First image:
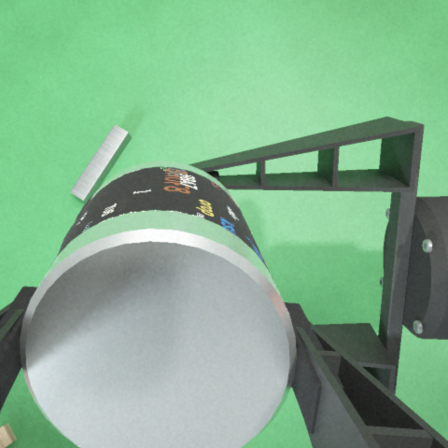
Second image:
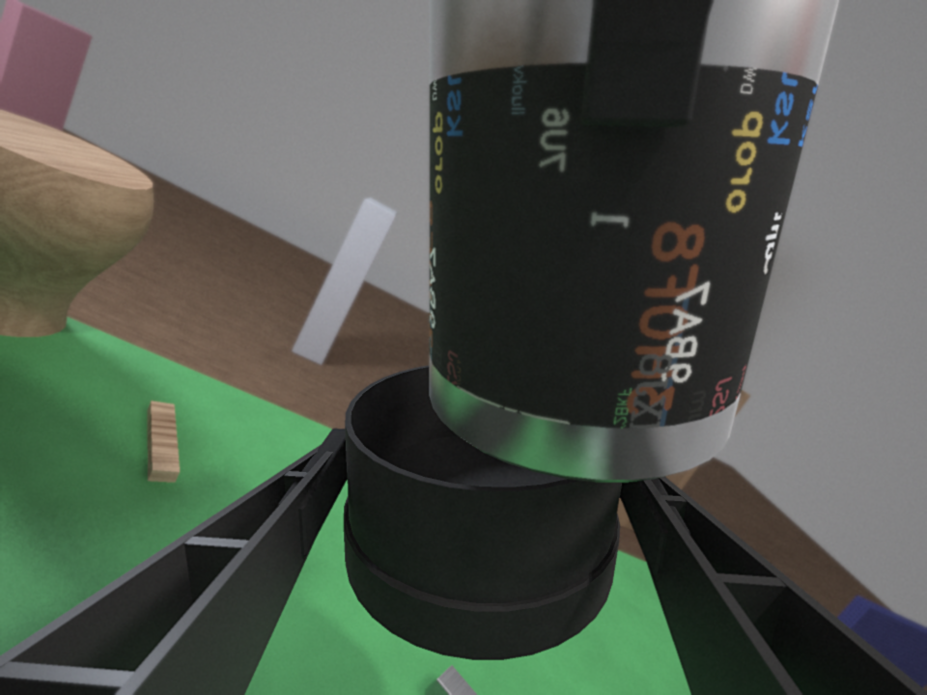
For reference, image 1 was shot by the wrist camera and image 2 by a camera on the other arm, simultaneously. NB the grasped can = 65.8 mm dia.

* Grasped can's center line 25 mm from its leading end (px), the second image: (583, 295)
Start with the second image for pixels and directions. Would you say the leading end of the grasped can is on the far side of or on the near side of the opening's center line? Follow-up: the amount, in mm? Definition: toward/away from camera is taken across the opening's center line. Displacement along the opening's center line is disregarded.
10 mm to the near side
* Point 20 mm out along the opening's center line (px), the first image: (132, 299)
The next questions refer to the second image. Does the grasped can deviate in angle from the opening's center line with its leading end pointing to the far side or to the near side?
Far side
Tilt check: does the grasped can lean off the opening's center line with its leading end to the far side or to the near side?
Far side
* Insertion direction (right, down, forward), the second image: [-0.04, 0.95, 0.31]
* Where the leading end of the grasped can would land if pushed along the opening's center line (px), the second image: (567, 435)
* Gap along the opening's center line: 9 mm
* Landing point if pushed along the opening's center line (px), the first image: (164, 233)
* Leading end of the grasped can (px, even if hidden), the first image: (162, 242)
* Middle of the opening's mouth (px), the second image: (486, 409)
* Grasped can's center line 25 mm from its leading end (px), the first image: (161, 268)
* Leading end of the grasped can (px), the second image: (571, 399)
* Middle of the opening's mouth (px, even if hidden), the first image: (138, 277)
